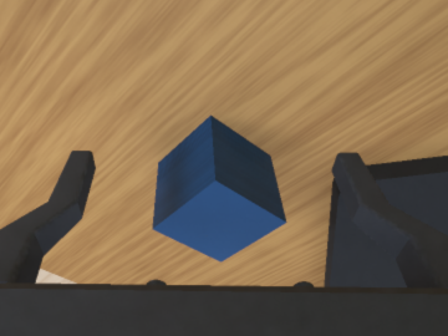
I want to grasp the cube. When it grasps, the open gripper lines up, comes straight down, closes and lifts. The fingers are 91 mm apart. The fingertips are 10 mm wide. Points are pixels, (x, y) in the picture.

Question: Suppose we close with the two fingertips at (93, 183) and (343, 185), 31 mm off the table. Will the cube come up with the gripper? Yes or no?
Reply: No
